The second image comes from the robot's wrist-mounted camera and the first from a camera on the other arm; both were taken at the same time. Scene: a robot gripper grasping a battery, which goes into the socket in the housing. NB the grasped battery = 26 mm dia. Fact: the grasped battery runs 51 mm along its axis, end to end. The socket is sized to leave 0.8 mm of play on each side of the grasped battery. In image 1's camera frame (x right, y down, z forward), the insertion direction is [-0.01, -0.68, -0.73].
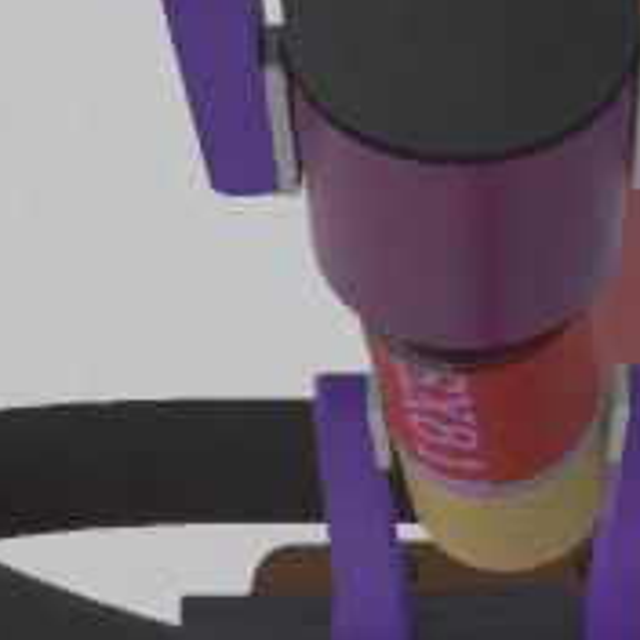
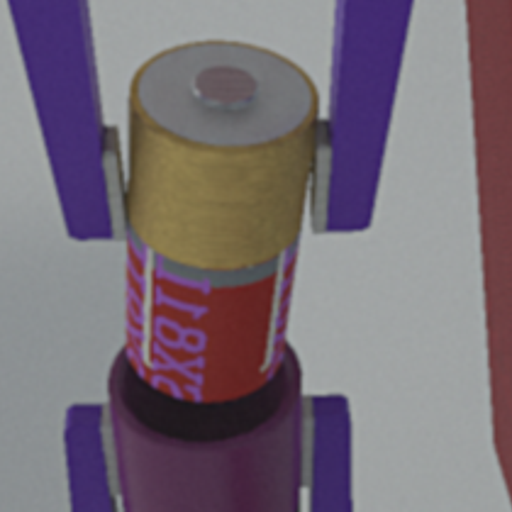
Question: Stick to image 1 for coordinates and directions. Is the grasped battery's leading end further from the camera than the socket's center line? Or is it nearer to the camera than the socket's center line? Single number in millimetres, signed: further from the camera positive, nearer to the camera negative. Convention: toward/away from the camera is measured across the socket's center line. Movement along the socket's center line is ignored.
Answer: -0.5
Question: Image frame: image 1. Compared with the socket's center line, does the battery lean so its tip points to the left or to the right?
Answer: Left
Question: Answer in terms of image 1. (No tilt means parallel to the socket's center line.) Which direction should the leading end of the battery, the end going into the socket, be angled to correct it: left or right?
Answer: right
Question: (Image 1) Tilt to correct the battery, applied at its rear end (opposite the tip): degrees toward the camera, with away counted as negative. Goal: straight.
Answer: 3.8°
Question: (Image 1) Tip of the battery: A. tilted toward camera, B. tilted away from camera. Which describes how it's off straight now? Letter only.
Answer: A
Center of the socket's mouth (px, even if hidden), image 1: (466, 222)
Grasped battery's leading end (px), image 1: (469, 269)
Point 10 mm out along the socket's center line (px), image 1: (467, 279)
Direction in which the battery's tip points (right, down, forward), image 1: [-0.10, -0.62, -0.78]
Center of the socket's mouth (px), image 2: (205, 375)
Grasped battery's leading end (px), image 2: (204, 340)
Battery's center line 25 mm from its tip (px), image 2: (214, 227)
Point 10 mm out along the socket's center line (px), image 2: (202, 331)
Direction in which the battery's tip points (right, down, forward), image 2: [-0.07, 0.76, 0.65]
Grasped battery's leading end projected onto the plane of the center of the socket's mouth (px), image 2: (206, 373)
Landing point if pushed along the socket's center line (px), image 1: (468, 225)
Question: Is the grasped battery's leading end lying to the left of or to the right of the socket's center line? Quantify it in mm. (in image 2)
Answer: Right, 0.3 mm
